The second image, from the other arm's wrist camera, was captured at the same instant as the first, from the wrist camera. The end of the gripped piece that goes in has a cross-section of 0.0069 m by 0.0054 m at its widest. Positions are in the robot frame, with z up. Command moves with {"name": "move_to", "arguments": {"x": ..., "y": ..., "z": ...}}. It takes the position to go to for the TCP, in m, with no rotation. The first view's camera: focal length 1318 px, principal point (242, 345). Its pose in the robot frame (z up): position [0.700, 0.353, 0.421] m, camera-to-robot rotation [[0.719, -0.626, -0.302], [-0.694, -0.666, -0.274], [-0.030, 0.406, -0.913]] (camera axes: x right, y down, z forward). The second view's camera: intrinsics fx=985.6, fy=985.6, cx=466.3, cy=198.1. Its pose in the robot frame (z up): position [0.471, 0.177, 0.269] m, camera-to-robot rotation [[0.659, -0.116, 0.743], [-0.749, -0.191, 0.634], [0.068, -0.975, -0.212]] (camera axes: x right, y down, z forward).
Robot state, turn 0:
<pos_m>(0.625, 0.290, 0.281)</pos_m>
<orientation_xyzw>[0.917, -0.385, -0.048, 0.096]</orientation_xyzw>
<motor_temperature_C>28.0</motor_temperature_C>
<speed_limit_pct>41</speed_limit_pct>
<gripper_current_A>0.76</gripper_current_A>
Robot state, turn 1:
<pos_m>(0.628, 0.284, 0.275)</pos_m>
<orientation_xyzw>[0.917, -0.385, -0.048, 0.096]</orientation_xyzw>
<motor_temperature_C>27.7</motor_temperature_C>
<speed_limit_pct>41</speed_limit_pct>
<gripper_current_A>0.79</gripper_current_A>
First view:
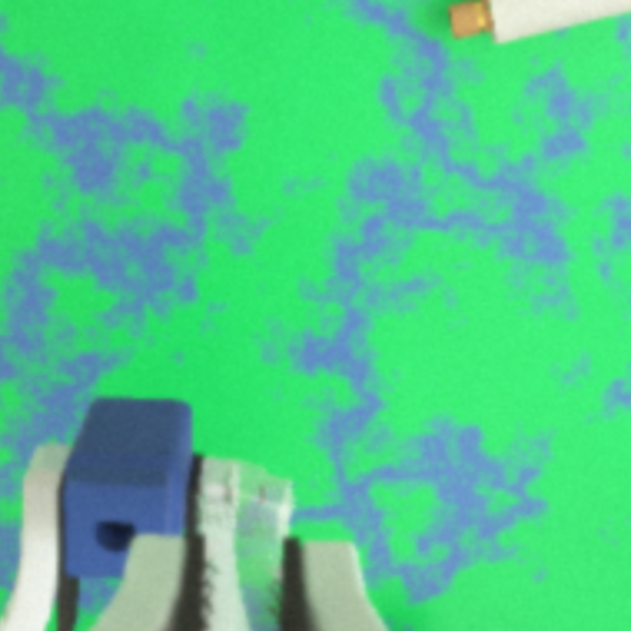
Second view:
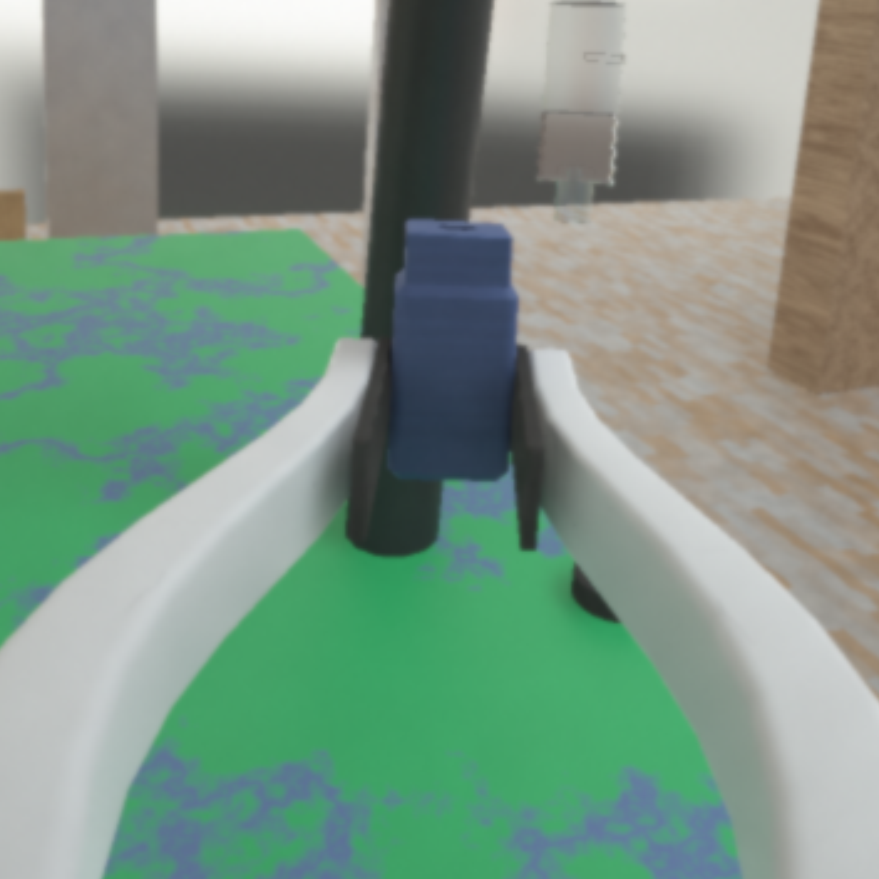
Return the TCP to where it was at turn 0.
{"name": "move_to", "arguments": {"x": 0.625, "y": 0.290, "z": 0.281}}
